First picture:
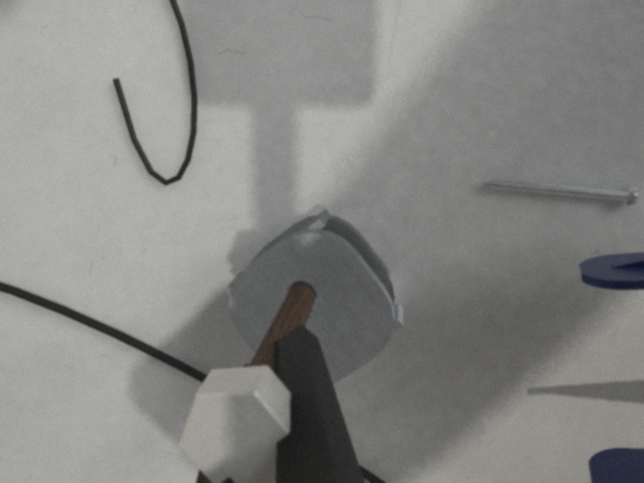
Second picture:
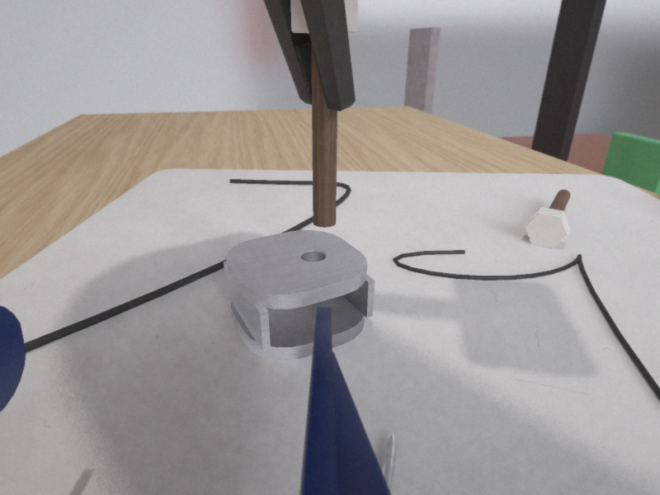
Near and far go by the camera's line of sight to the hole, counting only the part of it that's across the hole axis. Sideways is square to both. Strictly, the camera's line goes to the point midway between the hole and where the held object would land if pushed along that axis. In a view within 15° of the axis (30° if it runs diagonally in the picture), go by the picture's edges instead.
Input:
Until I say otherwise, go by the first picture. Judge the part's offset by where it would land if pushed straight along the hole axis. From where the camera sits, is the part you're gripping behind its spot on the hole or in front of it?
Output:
In front

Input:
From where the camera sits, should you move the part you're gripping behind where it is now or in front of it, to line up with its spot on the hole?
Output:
Behind

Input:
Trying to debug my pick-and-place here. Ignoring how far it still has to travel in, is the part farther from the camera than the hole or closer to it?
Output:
Closer
